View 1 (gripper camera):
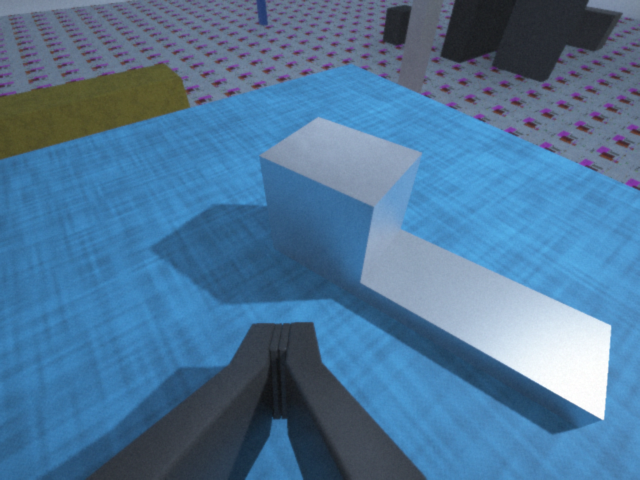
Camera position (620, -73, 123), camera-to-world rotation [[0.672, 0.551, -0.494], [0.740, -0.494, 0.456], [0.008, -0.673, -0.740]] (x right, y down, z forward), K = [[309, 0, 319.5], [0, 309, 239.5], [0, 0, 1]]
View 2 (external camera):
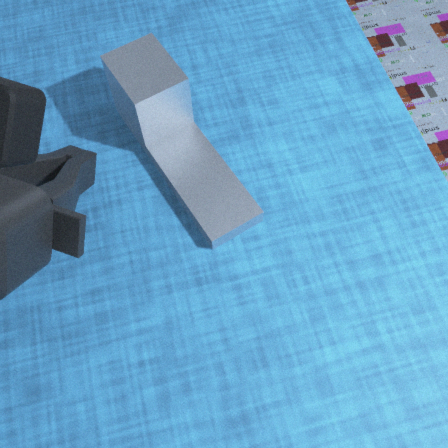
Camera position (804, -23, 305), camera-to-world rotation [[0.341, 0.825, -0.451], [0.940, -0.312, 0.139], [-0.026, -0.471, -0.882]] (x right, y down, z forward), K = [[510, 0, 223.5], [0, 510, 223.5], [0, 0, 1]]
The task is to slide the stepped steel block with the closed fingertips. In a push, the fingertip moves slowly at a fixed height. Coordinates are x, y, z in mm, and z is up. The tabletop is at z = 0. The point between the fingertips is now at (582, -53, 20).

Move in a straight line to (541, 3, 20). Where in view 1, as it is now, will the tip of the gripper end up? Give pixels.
(324, 216)

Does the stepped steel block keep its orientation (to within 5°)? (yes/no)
no

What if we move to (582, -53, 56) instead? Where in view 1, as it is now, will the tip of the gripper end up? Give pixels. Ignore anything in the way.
(272, 298)
